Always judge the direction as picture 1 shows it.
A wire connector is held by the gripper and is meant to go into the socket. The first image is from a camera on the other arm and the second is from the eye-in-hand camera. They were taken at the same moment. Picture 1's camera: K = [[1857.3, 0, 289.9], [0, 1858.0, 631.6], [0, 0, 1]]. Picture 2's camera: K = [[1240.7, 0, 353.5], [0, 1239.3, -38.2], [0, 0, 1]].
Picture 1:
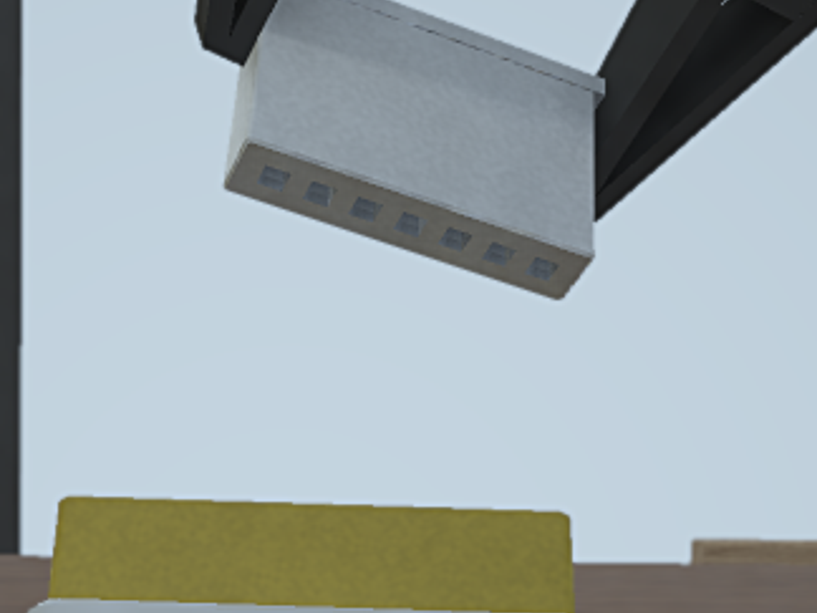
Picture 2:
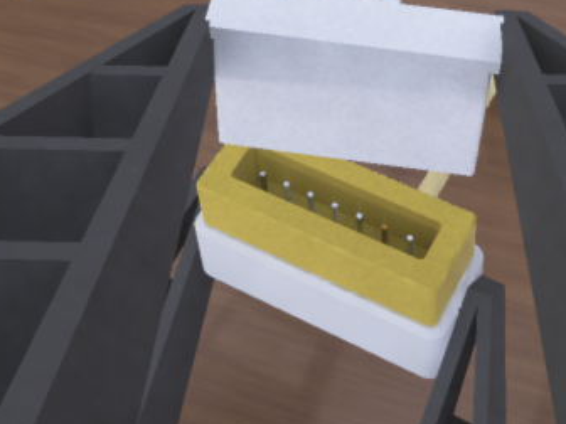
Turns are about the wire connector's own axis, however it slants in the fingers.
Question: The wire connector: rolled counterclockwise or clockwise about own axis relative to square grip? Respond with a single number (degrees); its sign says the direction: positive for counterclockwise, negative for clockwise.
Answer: 7
